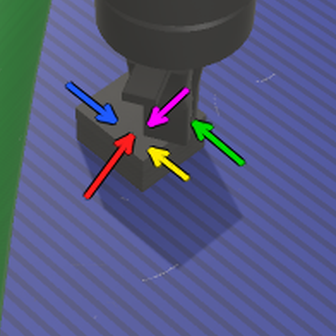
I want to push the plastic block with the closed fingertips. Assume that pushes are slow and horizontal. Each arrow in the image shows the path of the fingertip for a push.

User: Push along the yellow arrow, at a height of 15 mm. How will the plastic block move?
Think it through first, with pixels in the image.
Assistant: The push goes from (186, 177) to (151, 150).
In the image, it goes mostly left.
The center of mass is at (140, 127).
The push's line passes below the center of mass.
Pushing left, below the center of mass, turns it clockwise.
Answer: It slides, and turns clockwise by about 10° (seen from above).
